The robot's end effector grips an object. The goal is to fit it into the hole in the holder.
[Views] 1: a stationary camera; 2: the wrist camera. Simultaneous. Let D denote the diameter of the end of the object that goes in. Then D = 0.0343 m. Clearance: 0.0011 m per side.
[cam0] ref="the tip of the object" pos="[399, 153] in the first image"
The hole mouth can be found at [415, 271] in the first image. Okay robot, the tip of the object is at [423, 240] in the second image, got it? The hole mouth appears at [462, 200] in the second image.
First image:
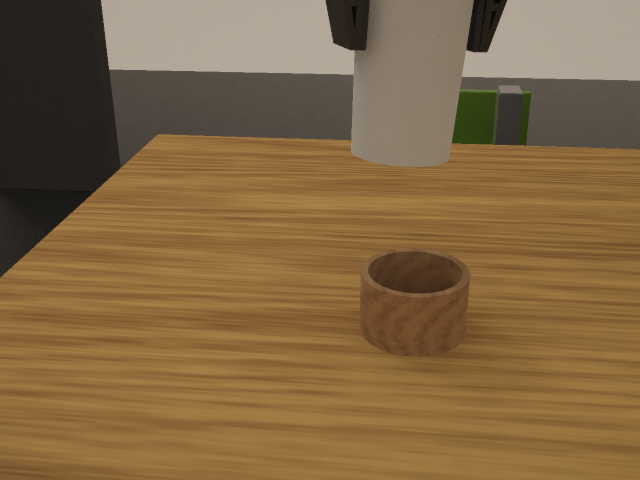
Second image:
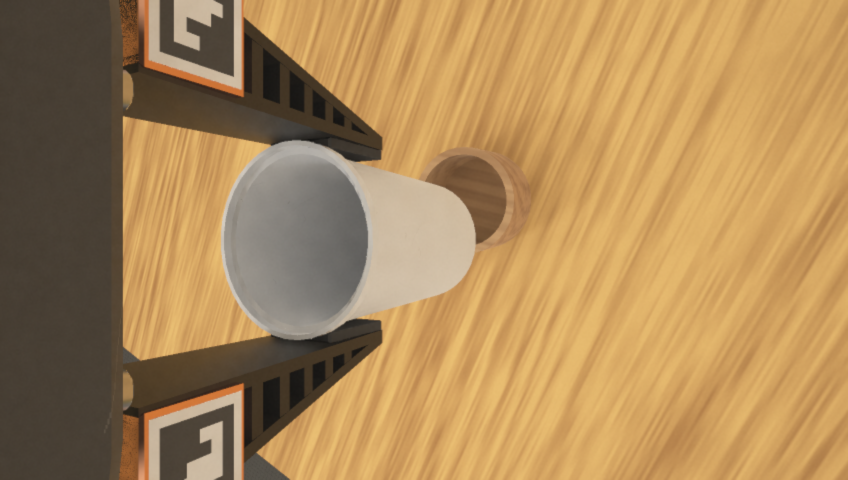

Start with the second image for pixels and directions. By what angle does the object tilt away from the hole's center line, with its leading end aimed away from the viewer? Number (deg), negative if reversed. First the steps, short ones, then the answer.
If it were straight, the object would be seen about 27° from end-on
It's seen about 29° from end-on
Its rear end leans 29 - 27 = 2° away from the viewer, so its leading end points toward the viewer
=> -2
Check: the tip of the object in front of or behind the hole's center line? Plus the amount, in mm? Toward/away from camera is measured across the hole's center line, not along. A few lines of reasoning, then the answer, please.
The second image: leading end at [423, 240], hole at [462, 200]
The first image: leading end at [399, 153], hole at [415, 271]
Let g be the gap along the axis, d the offset away from the second image's camera, and s the offset downward in the second image
s ≈ 12.0 mm
In the second image it looks 12.1 mm out along the axis: 0.37 g + 0.92 d - 0.07 s = 12.1
In the first image it looks 40.7 mm out along the axis: 0.9 g + 0.39 d - 0.22 s = 40.7
Solving: g = 50.9 mm, d = -6.4 mm
=> in front, 6.4 mm
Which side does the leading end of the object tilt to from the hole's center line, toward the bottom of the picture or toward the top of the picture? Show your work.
Leading end at [423, 240]
50 mm back along its center line: [315, 240]
If it were straight, that would be at [323, 258]
The difference has a component of 19.2 px toward the top of the picture
At about 4.54 px/mm, that's 19.2 / 4.54 = 4.2 mm
Its rear end leans asin(4.2 / 50) = 5° that way, so its leading end points toward the bottom of the picture
=> down
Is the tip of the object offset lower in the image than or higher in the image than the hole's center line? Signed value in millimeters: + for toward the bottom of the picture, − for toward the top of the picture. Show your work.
Leading end at [423, 240], hole at [462, 200]
Gap along the axis ≈ 51.4 mm
Pushed straight in, it lands at [481, 229]
Its miss has a component of 30.5 px toward the bottom of the picture
Scale that way ≈ 2.53 px/mm
Offset = 30.5 / 2.53 = 12.1 mm
=> +12.1
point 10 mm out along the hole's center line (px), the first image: [416, 247]
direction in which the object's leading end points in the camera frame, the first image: [-0.06, 0.93, 0.35]
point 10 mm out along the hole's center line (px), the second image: [452, 201]
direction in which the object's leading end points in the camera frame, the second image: [0.47, 0.00, 0.88]
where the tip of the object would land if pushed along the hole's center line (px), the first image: [395, 284]
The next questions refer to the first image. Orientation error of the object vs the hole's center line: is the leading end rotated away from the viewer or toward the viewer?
toward
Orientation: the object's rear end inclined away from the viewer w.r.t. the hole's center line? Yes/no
yes
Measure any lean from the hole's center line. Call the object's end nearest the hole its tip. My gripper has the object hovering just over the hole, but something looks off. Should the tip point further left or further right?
Further right.
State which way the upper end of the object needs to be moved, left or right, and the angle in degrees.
Left, 3 degrees
